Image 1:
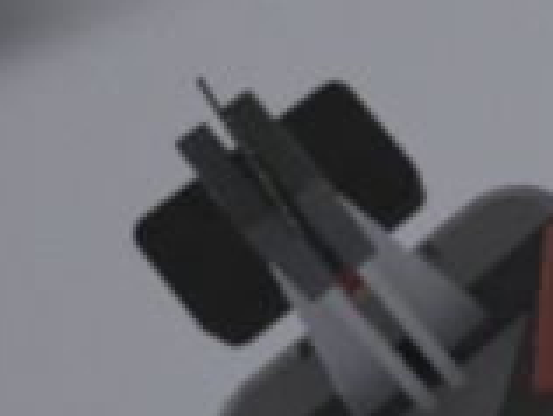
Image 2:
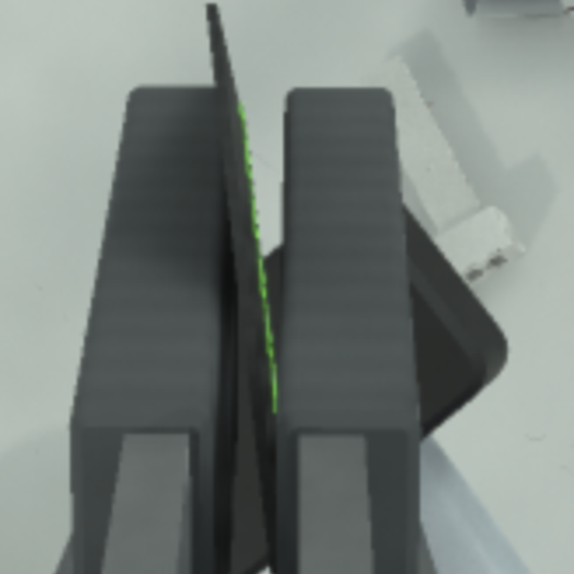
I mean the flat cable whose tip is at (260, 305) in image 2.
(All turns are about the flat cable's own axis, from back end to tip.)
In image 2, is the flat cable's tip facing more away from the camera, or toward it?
Away
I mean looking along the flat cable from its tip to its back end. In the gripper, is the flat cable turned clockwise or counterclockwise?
Clockwise
